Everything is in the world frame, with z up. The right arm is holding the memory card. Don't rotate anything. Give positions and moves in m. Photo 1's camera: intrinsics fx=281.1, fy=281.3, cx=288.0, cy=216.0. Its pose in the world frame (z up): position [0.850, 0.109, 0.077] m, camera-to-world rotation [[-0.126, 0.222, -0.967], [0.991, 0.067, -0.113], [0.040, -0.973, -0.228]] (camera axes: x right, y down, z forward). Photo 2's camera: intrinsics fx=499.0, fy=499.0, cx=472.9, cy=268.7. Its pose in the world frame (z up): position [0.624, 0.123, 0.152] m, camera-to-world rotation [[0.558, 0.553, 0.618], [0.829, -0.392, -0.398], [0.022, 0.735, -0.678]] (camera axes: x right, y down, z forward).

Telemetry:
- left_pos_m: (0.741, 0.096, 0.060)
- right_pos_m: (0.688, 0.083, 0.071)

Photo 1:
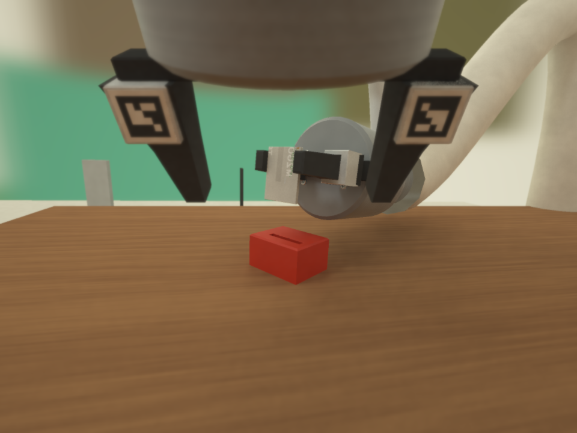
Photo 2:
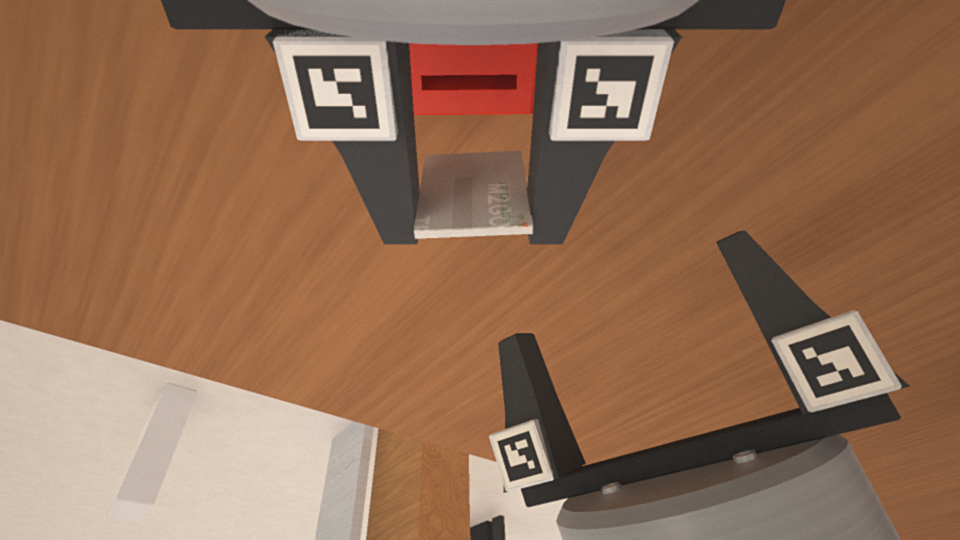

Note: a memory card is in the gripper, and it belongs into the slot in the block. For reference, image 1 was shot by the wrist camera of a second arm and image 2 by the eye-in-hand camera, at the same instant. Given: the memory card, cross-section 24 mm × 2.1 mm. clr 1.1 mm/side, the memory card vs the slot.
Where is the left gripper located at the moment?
(0.741, 0.096, 0.060)
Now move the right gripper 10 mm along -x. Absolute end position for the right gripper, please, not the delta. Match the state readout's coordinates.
(0.678, 0.083, 0.071)
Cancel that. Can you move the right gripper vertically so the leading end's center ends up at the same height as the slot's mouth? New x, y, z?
(0.688, 0.083, 0.046)
